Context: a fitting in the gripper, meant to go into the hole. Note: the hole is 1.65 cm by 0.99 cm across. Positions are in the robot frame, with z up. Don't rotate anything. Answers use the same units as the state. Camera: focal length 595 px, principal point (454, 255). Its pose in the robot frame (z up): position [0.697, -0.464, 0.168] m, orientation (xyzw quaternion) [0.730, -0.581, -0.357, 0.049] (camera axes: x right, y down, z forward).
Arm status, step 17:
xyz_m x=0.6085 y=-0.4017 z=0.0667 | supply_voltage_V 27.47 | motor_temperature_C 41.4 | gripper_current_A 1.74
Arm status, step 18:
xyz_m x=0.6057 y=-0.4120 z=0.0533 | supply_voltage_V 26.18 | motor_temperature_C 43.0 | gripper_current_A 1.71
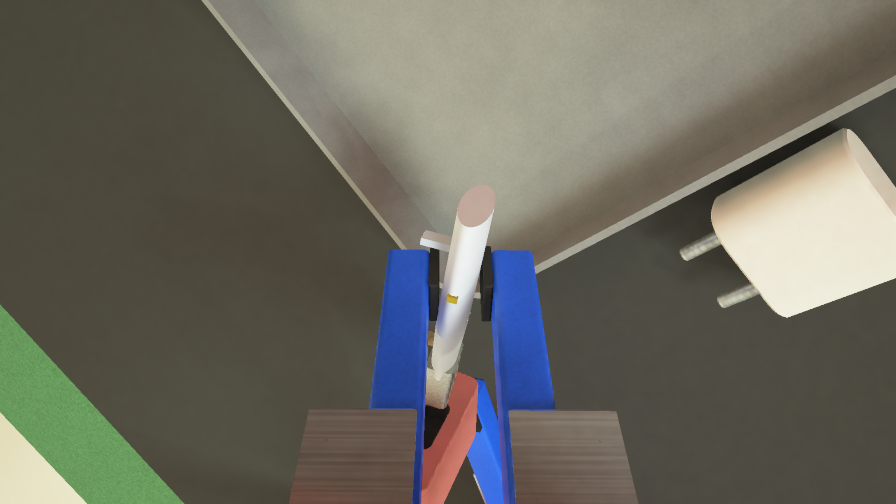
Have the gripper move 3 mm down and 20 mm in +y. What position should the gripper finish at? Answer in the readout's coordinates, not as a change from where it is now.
x=0.6057 y=-0.3920 z=0.0503
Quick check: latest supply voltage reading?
26.18 V
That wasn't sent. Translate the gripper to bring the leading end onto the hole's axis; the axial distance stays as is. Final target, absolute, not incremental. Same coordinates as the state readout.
x=0.6051 y=-0.4102 z=0.0580
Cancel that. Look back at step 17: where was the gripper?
x=0.6085 y=-0.4017 z=0.0667
